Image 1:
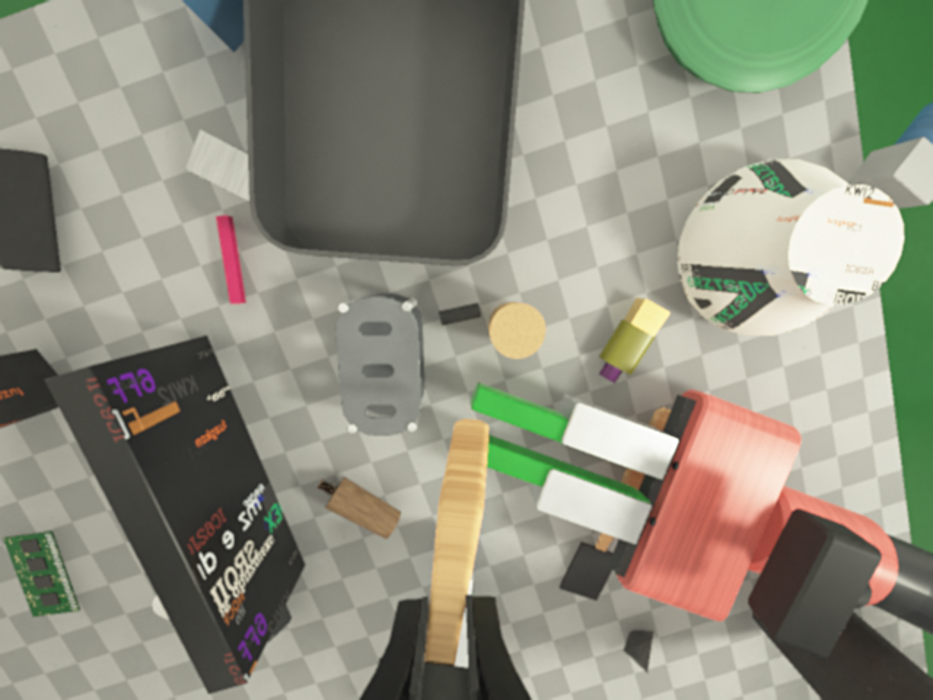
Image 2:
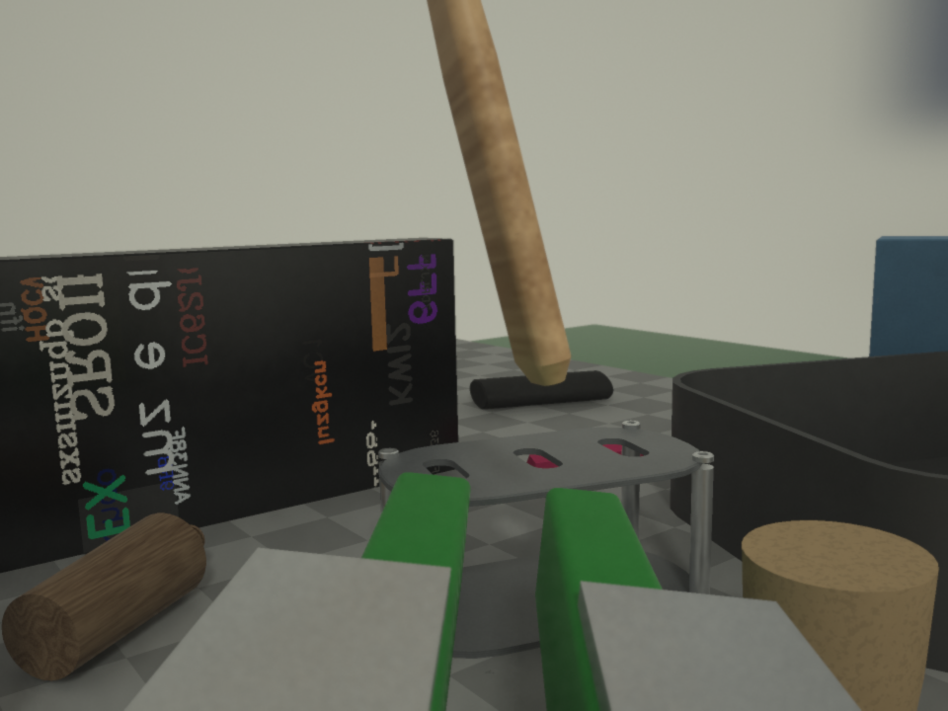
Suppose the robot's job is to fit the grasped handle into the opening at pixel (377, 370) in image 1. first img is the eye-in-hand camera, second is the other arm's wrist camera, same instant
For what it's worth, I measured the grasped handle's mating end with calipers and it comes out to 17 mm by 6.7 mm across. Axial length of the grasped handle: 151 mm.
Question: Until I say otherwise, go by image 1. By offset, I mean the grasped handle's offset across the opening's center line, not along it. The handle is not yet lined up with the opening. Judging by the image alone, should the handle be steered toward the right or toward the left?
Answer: Toward the left

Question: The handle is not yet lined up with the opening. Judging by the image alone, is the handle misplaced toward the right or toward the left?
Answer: Toward the right

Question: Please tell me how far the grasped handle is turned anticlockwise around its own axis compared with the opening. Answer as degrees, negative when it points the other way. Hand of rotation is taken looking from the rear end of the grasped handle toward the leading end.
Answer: -4

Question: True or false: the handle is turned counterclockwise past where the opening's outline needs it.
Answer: False

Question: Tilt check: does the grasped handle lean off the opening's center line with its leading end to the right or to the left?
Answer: Right

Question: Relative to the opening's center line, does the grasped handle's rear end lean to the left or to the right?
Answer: Left

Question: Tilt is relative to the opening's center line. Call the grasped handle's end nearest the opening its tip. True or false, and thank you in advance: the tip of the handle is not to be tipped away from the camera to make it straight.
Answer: False

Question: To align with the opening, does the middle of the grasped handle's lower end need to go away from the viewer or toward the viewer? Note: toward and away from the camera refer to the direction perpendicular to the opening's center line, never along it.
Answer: Toward

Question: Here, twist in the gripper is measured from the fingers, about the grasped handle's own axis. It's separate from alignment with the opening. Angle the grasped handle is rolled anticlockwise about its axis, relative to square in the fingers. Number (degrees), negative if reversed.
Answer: -3
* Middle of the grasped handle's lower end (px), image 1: (472, 422)
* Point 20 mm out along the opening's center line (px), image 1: (370, 380)
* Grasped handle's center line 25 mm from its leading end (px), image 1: (467, 453)
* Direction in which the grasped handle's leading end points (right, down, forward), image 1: [0.09, -0.38, 0.92]
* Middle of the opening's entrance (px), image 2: (537, 457)
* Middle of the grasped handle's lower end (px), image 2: (547, 381)
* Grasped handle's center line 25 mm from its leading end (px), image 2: (513, 243)
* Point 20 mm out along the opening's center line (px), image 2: (536, 377)
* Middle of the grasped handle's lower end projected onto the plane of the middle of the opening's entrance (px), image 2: (548, 542)
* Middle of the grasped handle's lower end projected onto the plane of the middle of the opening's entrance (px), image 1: (469, 403)

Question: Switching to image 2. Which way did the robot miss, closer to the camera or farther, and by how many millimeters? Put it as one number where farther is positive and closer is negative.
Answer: -54.7 mm
